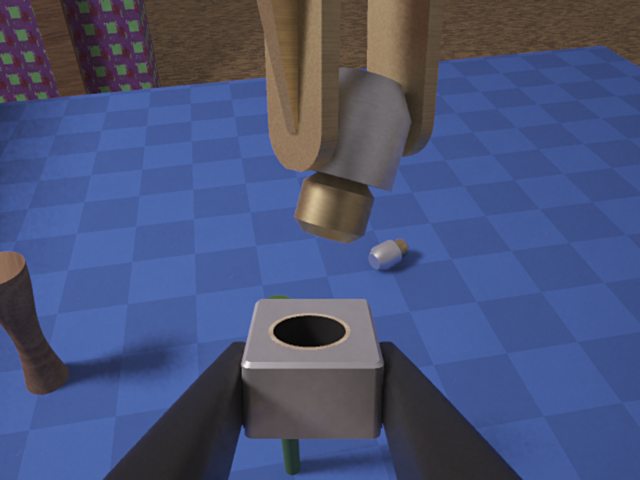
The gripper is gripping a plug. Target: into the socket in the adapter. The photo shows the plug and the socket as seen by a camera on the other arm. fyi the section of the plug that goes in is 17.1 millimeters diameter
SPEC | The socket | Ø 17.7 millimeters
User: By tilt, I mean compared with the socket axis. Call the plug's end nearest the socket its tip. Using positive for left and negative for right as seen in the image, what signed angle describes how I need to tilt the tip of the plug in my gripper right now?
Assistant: -15°

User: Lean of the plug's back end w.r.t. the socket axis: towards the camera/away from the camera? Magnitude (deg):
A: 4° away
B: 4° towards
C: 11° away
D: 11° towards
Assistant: C

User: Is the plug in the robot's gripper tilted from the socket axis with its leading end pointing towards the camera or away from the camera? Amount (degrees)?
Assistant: towards, 11°

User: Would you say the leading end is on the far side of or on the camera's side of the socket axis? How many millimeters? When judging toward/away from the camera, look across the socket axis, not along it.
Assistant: far side, 4 mm

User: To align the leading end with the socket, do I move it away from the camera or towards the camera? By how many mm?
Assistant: towards, 4 mm

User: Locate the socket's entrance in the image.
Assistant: [309, 330]

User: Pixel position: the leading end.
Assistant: [326, 236]

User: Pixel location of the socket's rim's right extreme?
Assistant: [346, 330]

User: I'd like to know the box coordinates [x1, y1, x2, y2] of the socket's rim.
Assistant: [272, 315, 345, 347]

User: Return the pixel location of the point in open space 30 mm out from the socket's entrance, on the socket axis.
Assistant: [309, 209]

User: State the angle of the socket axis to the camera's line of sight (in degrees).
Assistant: 64°

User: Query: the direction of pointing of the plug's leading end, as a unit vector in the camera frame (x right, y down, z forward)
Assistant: [-0.26, 0.96, 0.11]

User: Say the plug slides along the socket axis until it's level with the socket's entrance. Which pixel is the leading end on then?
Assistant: [325, 324]
